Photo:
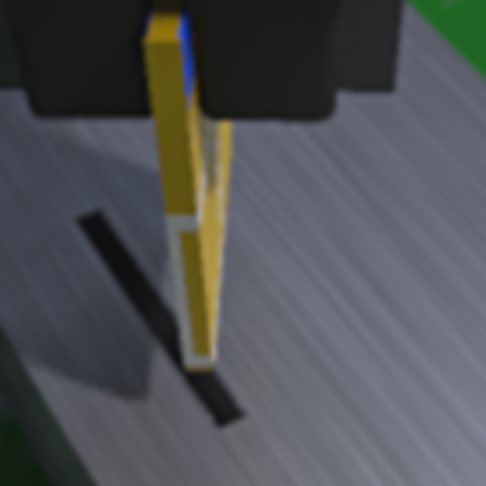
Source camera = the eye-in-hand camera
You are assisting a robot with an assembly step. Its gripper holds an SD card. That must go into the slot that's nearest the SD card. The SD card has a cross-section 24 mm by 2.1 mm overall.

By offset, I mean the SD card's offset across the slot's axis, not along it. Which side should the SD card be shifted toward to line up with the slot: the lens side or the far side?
the lens side
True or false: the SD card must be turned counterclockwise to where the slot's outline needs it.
True
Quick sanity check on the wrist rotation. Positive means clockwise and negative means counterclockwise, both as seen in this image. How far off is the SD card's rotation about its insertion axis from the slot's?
35°
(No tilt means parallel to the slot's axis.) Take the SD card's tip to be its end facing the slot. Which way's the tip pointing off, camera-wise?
Toward the camera.
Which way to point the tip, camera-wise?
Away from the camera.
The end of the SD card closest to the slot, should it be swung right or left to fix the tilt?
It should be swung left.
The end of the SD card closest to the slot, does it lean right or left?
It leans right.
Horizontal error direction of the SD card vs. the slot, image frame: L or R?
R
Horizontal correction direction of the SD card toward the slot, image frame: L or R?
L
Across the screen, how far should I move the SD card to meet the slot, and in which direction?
4 mm to the left
